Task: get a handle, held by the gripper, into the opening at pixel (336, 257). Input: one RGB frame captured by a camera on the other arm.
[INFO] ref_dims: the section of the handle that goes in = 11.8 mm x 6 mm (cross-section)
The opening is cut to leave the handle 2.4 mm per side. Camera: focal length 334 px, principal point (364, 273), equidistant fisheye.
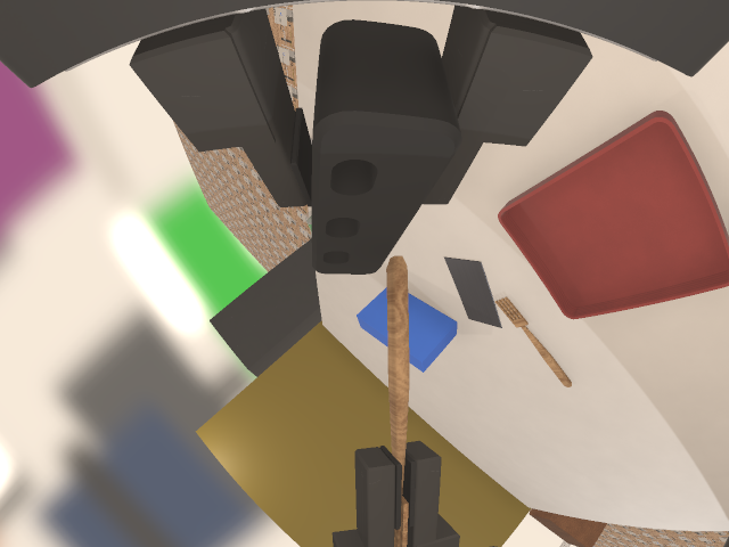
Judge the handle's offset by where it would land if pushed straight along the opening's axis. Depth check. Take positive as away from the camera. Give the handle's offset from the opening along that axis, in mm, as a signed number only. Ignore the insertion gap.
-7
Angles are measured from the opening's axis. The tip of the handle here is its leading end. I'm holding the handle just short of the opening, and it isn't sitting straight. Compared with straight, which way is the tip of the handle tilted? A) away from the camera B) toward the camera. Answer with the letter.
B
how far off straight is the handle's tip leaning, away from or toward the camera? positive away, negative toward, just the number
-8.7°
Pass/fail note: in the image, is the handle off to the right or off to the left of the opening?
Off to the right
